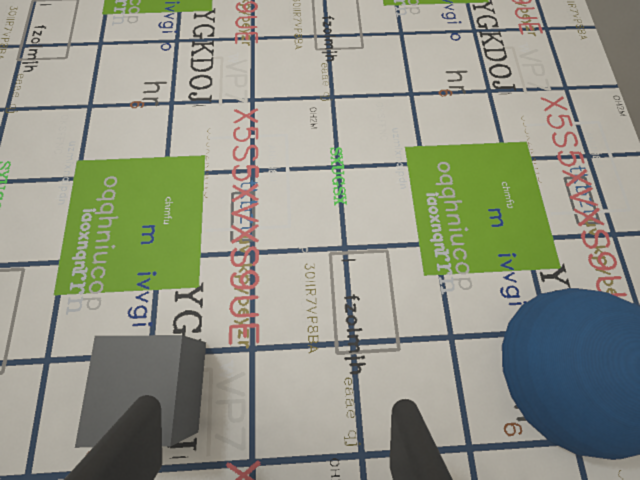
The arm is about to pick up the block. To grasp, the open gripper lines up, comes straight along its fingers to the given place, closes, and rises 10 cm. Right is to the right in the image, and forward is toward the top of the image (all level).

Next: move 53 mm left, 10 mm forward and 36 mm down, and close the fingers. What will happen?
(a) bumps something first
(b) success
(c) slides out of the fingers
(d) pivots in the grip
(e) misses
b

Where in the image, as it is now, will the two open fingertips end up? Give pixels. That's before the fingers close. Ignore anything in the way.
(55, 388) and (223, 390)

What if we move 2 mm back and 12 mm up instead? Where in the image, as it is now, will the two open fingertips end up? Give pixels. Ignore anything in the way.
(143, 448) and (399, 452)

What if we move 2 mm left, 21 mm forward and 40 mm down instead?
(204, 356) and (362, 359)

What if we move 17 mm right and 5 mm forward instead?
(229, 412) and (451, 416)
